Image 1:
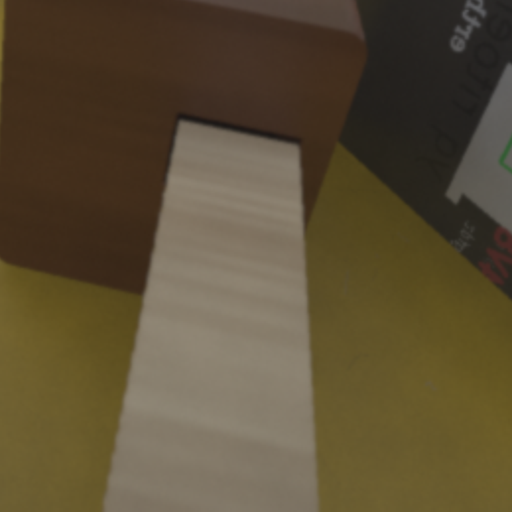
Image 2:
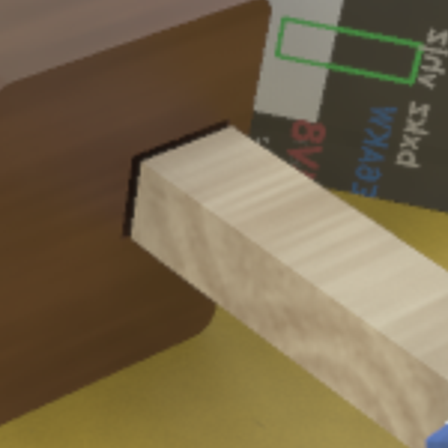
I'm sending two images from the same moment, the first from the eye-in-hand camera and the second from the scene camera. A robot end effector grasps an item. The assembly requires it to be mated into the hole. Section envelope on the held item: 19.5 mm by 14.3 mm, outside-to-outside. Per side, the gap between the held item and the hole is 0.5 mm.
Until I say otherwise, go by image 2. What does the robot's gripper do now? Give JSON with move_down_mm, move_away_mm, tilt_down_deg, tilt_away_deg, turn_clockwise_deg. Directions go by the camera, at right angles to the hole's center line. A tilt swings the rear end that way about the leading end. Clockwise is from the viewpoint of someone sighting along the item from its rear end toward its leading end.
{"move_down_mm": 0.1, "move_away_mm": 0.1, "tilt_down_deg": 0, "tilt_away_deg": 0, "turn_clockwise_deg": 0}

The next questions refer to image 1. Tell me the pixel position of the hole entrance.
(230, 162)

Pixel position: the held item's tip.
(230, 162)

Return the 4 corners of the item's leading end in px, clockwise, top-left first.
(186, 123), (289, 145), (272, 199), (174, 178)

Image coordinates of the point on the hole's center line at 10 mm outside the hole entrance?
(226, 202)

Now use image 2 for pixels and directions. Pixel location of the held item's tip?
(176, 178)

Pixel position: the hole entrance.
(175, 179)

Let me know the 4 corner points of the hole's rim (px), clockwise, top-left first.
(133, 156), (228, 120), (214, 200), (122, 238)

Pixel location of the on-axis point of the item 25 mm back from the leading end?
(284, 255)

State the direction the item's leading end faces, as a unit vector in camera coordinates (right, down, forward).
[-0.63, -0.58, 0.52]

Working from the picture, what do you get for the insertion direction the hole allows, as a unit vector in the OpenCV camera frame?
[-0.62, -0.59, 0.52]

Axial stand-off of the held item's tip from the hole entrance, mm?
0.2 mm

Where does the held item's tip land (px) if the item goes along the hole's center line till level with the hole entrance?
(175, 178)

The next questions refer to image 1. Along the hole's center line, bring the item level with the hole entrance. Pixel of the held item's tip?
(230, 161)

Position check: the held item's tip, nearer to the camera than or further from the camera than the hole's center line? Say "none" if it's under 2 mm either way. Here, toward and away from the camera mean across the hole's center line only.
none
